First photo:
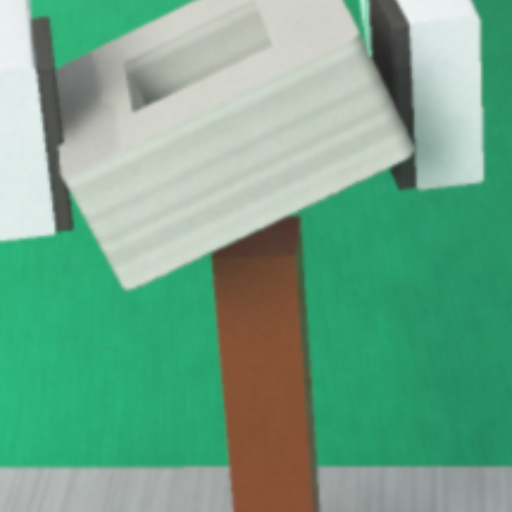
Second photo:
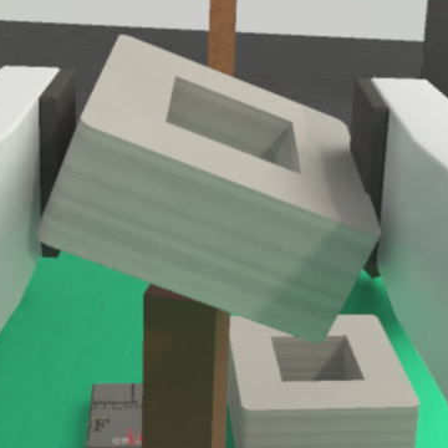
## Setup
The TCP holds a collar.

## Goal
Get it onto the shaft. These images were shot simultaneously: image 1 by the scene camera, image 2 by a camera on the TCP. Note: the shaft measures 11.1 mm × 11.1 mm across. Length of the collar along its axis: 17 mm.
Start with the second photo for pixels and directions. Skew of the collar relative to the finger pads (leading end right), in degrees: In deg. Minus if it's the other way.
-21

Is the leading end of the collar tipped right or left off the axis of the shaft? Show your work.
Leading end at [189, 221]
10 mm back along its center line: [215, 164]
If it were straight, that would be at [191, 158]
The difference has a component of 24.1 px right
At about 6.9 px/mm, that's 24.1 / 6.9 = 3.5 mm
Its top leans asin(3.5 / 10) = 20° that way, so its leading end points left
Answer: Left

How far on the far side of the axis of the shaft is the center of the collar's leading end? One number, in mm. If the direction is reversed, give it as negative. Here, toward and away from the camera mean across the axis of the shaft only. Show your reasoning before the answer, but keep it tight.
The second photo: leading end at [189, 221], shaft at [189, 281]
The first photo: leading end at [251, 164], shaft at [256, 236]
Let g be the gap along the axis, d the offset away from the second photo's camera, and s the offset to the right in the second photo
s ≈ -0.2 mm
In the second photo it looks 8.7 mm out along the axis: 0.89 g + 0.46 d = 8.7
In the first photo it looks 9.4 mm out along the axis: 0.88 g - 0.47 d - 0.06 s = 9.4
Solving: g = 10.2 mm, d = -0.8 mm
Answer: -0.8

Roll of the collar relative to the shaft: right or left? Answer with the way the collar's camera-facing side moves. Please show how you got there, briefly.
Across its leading end, its midline runs from [62, 174] to [312, 268]
Matched to the shaft, that would run from [70, 163] to [311, 282]
So it's rolled about 12° right
Answer: Right

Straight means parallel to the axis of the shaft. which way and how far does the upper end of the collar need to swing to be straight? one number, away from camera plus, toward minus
+5°

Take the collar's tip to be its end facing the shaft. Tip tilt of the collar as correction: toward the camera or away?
As correction, the tip should be tilted 5° toward the camera.
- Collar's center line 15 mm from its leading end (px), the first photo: [202, 68]
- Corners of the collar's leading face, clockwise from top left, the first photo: [107, 172], [363, 49], [418, 155], [124, 294]
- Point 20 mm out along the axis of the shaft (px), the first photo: [246, 99]
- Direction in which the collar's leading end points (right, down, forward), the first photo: [0.43, 0.84, 0.33]
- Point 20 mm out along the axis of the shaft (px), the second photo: [192, 157]
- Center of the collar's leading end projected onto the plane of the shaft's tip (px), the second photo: [187, 284]
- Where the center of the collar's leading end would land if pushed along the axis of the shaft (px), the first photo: [256, 232]

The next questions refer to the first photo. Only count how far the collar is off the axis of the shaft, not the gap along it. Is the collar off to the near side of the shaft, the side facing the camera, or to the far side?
far
